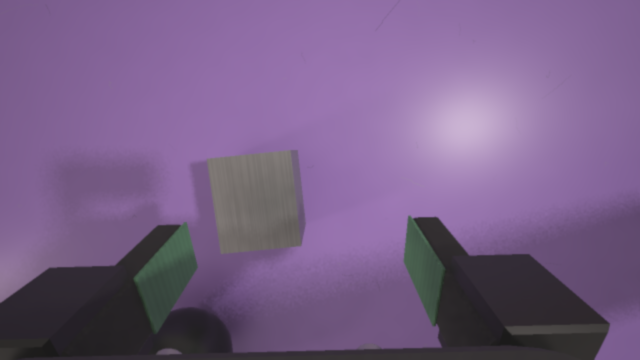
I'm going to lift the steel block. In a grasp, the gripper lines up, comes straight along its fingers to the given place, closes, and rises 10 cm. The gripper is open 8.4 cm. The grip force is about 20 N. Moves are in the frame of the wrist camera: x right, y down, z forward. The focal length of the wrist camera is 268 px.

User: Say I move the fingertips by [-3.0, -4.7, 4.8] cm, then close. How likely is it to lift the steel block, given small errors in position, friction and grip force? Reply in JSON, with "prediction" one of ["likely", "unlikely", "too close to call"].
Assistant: {"prediction": "too close to call"}
